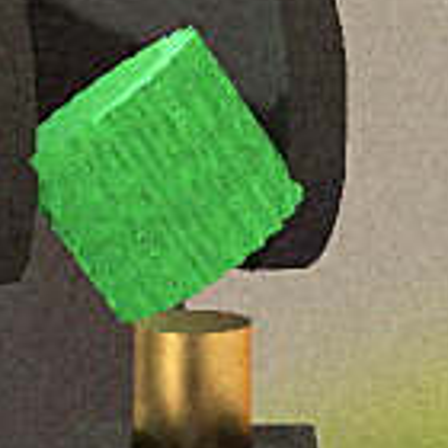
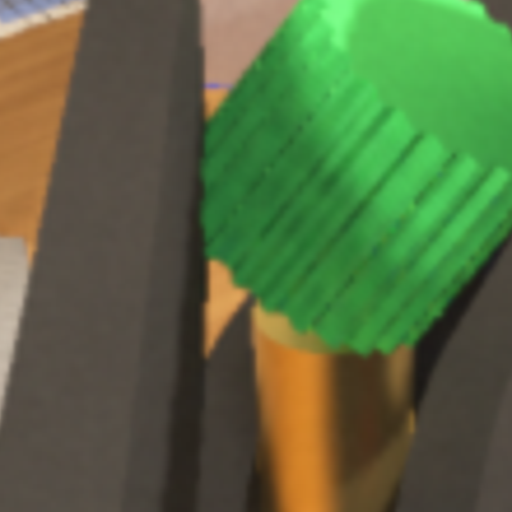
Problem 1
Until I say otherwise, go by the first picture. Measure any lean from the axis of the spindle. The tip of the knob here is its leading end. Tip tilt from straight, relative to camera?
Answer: 5° away from the camera.
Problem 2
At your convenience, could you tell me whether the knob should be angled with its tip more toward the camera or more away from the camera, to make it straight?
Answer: Toward
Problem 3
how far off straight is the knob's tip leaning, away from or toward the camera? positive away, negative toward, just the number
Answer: +5°
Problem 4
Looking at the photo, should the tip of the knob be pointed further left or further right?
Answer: It should be pointed further left.
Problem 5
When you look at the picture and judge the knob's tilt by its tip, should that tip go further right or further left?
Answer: The tip should go further left.
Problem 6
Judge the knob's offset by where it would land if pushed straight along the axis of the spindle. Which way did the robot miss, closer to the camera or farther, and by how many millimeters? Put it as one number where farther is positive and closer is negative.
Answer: +0.9 mm
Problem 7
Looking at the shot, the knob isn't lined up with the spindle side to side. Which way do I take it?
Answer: Left
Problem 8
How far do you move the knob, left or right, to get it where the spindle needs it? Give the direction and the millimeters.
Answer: 1.3 mm left
